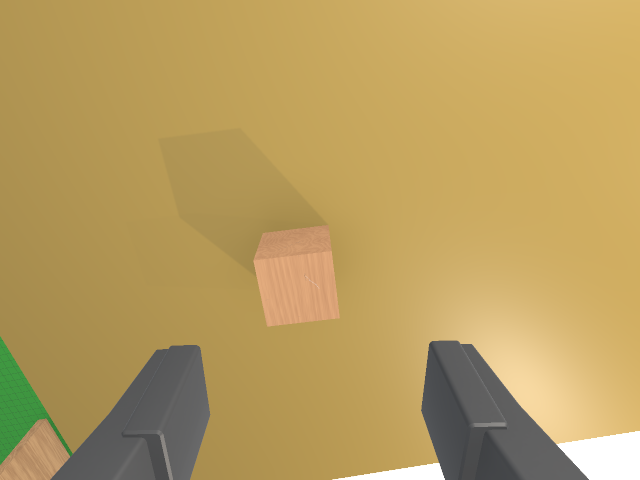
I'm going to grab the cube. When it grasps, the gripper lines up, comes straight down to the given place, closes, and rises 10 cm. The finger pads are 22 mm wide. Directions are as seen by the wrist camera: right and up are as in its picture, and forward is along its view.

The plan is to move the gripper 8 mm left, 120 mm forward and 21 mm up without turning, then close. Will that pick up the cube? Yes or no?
Yes
